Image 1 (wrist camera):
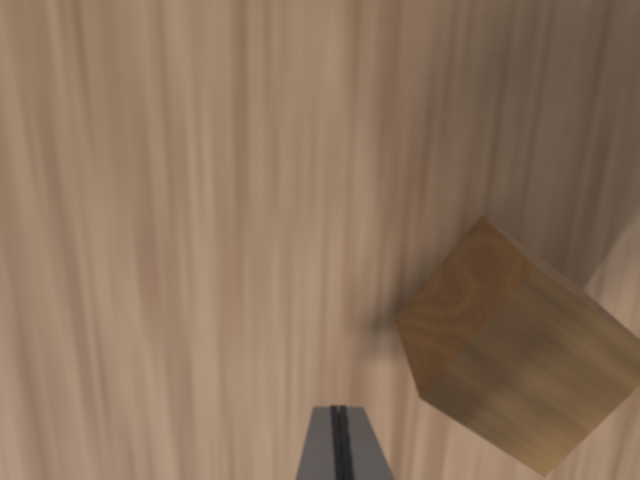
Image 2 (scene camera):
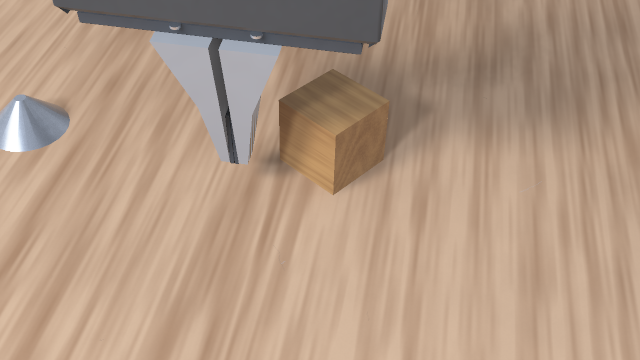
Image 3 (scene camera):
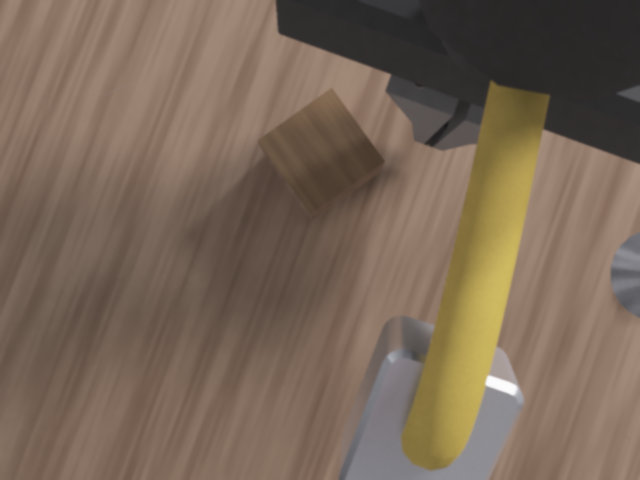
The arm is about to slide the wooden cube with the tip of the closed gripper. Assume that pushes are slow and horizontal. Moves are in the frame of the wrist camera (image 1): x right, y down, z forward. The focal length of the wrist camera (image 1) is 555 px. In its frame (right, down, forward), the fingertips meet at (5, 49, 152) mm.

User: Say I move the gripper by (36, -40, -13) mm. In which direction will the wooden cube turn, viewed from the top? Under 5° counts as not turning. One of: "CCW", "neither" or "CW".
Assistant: CW

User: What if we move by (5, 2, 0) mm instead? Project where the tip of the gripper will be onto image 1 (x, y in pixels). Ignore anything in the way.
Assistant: (354, 424)

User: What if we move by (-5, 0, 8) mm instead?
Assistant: (318, 409)

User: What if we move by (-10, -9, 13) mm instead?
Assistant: (302, 375)
